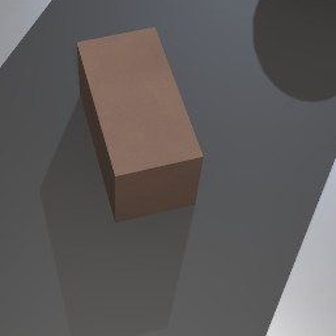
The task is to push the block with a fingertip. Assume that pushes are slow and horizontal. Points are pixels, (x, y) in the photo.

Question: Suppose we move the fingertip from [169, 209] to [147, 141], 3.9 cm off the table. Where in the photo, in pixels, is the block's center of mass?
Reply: [135, 122]

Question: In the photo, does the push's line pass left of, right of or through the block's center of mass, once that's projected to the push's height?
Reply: Through it

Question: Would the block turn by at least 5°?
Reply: No
